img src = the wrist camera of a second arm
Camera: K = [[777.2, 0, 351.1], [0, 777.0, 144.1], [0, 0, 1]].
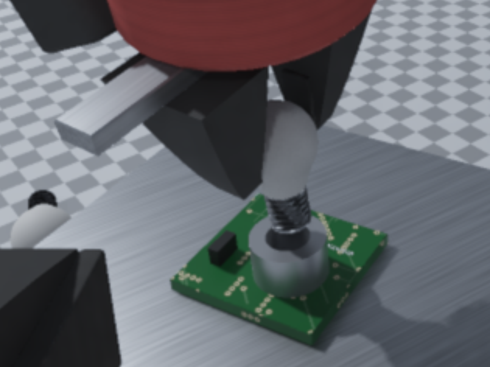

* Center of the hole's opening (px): (287, 236)
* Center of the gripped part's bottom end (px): (291, 221)
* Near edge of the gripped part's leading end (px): (292, 233)
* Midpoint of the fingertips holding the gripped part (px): (277, 152)
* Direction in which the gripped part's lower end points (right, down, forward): [0.12, 0.84, 0.53]
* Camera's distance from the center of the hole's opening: 25.6 cm
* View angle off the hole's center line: 50.2 degrees
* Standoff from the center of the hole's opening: 6.3 mm
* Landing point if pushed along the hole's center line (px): (292, 236)

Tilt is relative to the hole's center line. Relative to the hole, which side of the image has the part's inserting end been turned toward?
Right

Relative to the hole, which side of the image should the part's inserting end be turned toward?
Left

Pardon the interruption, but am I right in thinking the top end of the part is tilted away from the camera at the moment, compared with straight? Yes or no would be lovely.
Yes
